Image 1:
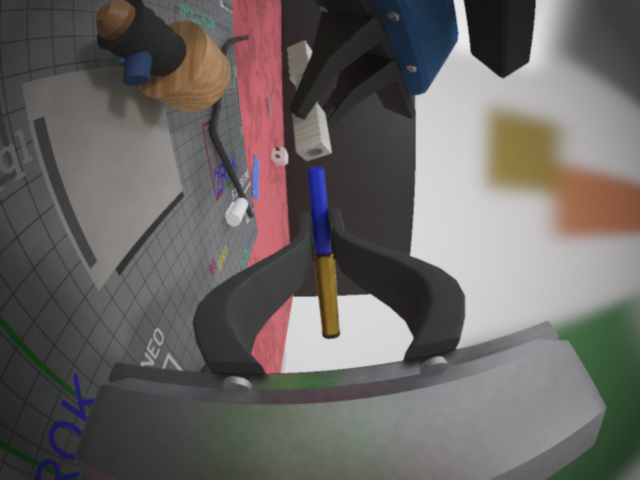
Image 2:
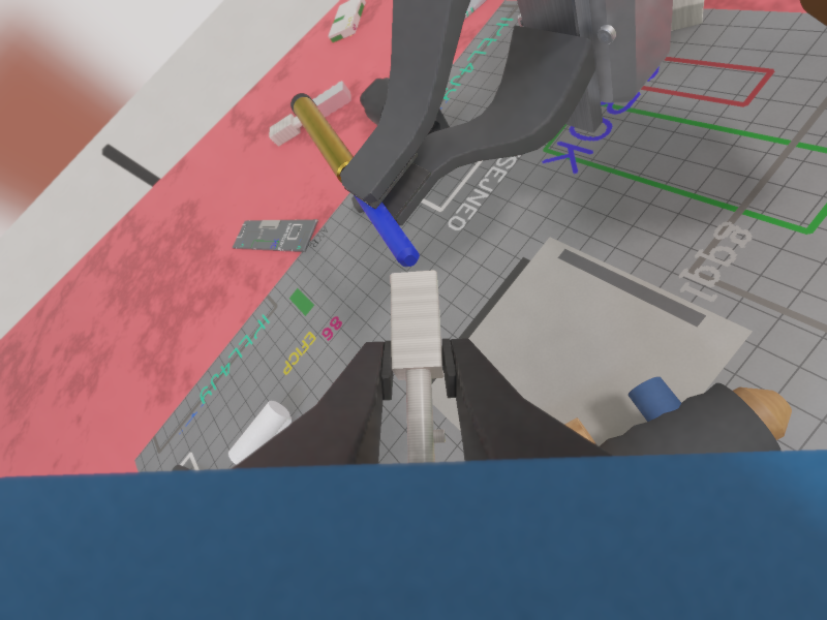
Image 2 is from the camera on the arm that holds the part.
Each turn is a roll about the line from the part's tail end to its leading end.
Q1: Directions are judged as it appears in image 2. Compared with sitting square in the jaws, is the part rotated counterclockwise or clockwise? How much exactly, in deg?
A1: 4° counterclockwise
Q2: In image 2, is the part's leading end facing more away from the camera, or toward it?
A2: Away
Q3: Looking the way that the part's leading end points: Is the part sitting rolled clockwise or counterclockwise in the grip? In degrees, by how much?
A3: 4° counterclockwise
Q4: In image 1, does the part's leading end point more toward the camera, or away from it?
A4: Toward
